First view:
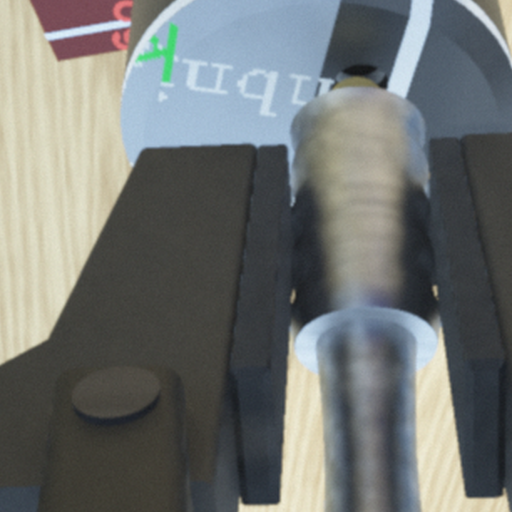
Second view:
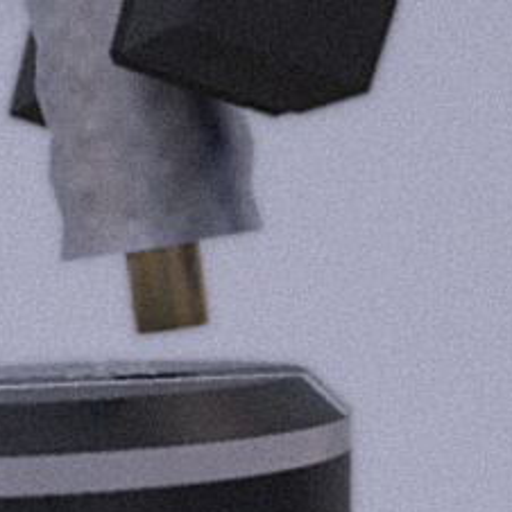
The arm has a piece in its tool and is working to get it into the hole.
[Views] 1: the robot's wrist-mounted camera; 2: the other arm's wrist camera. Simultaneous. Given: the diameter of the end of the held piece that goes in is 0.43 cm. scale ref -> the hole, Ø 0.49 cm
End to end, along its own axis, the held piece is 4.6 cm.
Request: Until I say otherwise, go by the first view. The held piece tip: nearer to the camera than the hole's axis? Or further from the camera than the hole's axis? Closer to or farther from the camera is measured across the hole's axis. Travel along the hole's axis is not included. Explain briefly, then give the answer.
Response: The first view: tip at (356, 93), hole at (361, 85)
The second view: tip at (172, 329), hole at (154, 376)
Let g be the gap along the axis, d the offset away from the first view's camera, and s the offset to the right in the first view
s ≈ -0.5 mm
In the first view it looks 0.6 mm out along the axis: 0.65 g + 0.76 d = 0.6
In the second view it looks 2.6 mm out along the axis: 1.0 g - 0.02 d - 0.06 s = 2.6
Solving: g = 2.5 mm, d = -1.4 mm
Final answer: Nearer
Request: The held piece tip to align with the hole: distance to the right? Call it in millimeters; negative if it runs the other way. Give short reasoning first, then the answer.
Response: Tip at (356, 93), hole at (361, 85)
Gap along the axis ≈ 2.5 mm
Pushed straight in, it lands at (354, 74)
Its miss has a component of 5.7 px to the left
Scale that way ≈ 11.22 px/mm
Offset = 5.7 / 11.22 = 0.5 mm
Final answer: 0.5
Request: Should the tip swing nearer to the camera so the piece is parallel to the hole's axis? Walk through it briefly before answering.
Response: If it were straight, the piece would be seen about 41° from end-on
It's seen about 47° from end-on
Its tail end leans 47 - 41 = 6° further from the camera, so its tip points nearer to the camera
Final answer: No
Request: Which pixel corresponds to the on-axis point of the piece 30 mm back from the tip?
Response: (368, 396)
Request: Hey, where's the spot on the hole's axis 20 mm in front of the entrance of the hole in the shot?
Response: (376, 251)
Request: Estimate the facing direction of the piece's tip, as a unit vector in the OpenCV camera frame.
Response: [-0.01, -0.76, 0.65]
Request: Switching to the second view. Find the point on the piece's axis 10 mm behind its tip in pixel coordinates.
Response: (149, 149)
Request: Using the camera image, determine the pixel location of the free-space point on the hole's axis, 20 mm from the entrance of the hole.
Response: (145, 2)
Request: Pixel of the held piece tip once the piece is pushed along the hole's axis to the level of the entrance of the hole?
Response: (173, 374)
